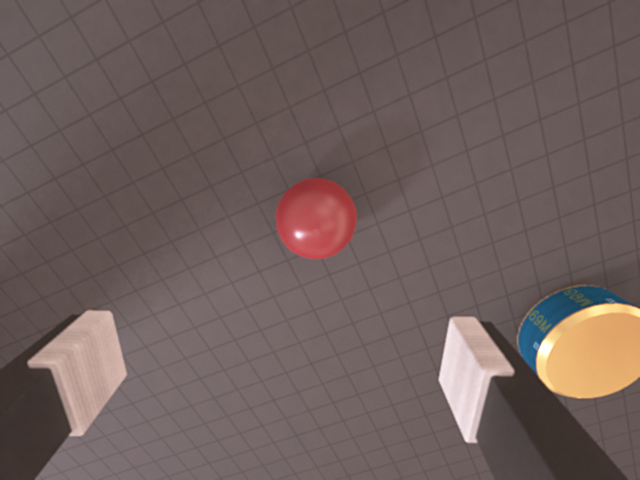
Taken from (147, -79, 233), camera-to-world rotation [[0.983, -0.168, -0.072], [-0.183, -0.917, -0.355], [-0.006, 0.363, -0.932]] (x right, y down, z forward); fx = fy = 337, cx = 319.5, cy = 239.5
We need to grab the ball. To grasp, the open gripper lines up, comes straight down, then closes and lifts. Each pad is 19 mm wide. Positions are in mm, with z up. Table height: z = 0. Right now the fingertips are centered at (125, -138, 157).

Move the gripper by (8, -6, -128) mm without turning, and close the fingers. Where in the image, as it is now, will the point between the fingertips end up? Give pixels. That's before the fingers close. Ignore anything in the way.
(318, 220)

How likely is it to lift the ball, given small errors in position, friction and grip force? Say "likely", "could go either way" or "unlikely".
likely

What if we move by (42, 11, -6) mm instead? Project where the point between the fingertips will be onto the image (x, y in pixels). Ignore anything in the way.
(424, 278)

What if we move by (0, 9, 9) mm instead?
(269, 341)
